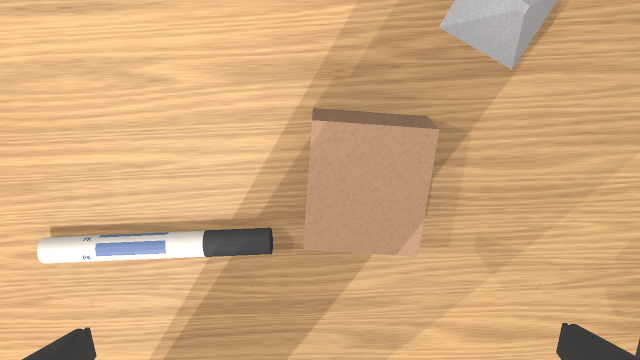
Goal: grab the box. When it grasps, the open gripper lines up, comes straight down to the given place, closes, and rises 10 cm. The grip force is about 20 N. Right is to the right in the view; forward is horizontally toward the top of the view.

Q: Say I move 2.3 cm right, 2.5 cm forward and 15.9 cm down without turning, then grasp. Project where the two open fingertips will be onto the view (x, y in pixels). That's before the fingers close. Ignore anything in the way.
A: (265, 101) and (468, 99)

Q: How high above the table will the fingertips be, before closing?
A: 1.1 cm

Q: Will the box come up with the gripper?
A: No

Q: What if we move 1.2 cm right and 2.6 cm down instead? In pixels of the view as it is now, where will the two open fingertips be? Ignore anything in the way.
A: (178, 279) and (558, 275)

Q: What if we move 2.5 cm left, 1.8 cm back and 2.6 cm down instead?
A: (62, 330) and (423, 326)

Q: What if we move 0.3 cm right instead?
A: (105, 341) and (570, 337)

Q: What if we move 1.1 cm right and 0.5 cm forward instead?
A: (136, 325) and (609, 320)

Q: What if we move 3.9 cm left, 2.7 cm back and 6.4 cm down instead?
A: (83, 284) and (364, 281)
